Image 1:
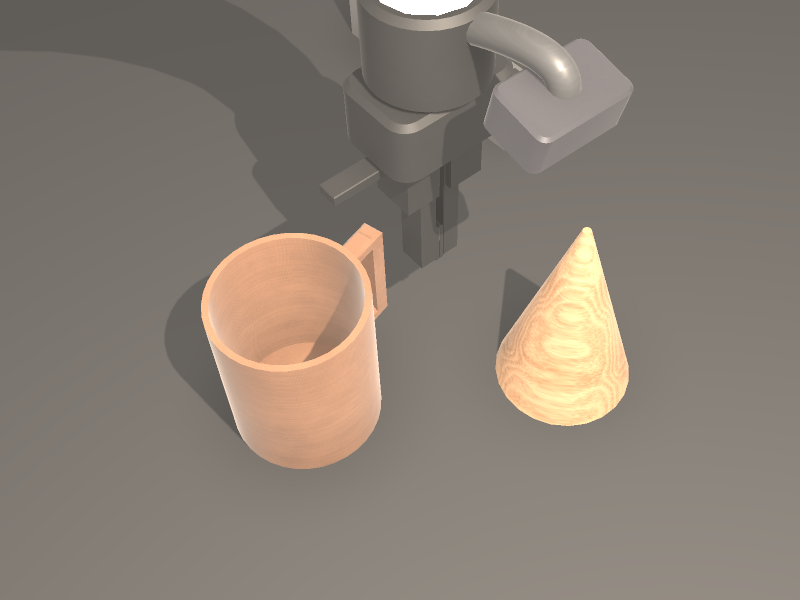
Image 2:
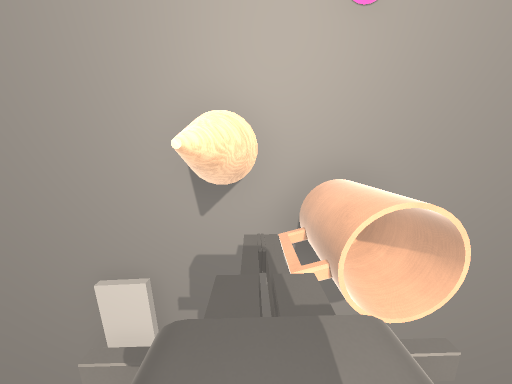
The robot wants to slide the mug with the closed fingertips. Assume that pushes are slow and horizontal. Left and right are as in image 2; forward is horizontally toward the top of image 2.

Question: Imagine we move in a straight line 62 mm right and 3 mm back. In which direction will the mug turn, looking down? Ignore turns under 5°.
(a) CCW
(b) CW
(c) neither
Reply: c

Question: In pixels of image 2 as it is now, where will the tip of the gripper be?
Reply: (338, 245)

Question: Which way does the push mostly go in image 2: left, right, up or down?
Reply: right
